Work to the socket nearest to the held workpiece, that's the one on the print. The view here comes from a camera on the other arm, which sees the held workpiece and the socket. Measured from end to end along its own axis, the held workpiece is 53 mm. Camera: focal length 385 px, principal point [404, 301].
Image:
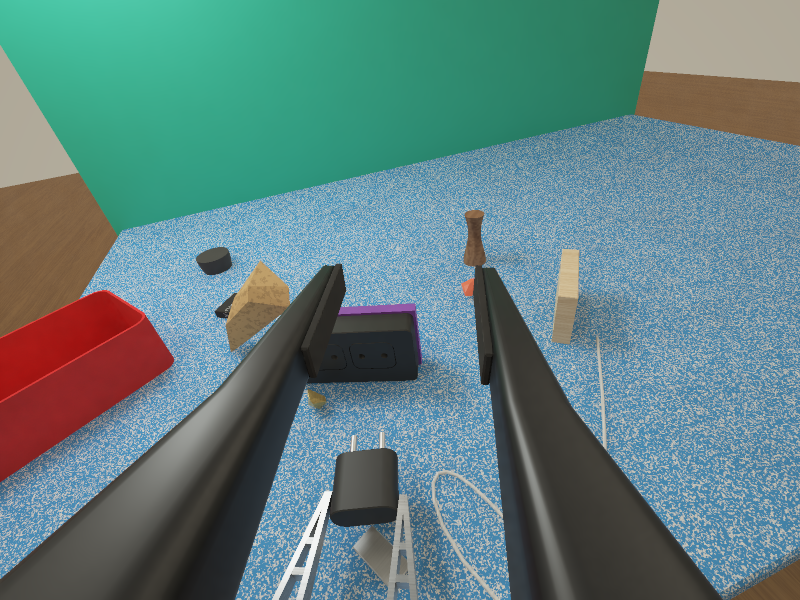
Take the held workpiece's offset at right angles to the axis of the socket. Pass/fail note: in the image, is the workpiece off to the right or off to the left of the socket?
Off to the right
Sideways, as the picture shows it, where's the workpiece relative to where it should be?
Too far right
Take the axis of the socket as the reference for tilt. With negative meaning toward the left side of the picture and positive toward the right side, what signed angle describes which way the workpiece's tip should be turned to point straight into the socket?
+6°
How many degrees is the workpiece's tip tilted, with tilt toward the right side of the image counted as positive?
-6°
